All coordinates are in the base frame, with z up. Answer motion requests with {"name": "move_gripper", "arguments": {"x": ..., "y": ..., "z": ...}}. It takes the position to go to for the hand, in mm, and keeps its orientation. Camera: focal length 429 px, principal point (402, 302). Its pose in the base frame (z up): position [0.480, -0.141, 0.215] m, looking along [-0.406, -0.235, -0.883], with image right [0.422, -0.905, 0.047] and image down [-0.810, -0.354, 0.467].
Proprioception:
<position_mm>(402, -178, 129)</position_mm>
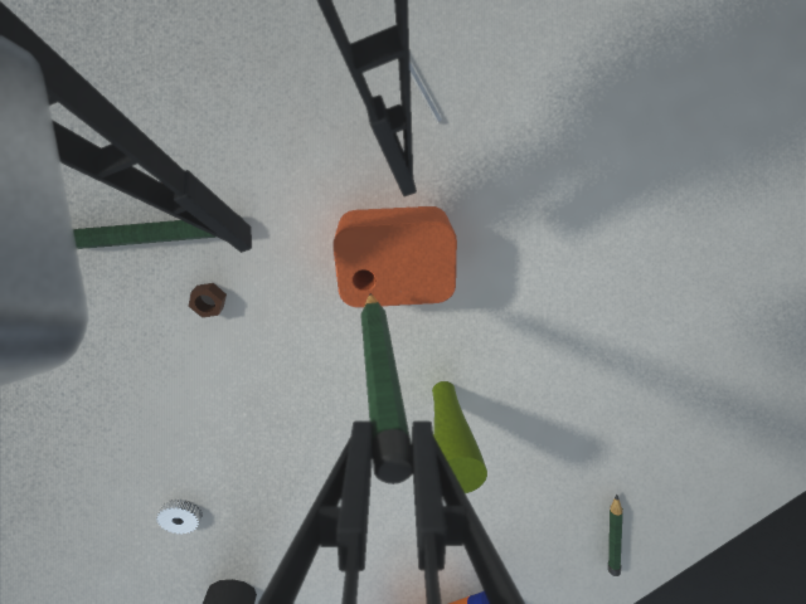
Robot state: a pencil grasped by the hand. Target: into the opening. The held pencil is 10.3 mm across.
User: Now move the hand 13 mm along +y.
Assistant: {"name": "move_gripper", "arguments": {"x": 402, "y": -165, "z": 129}}
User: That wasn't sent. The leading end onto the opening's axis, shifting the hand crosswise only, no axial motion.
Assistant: {"name": "move_gripper", "arguments": {"x": 401, "y": -175, "z": 129}}
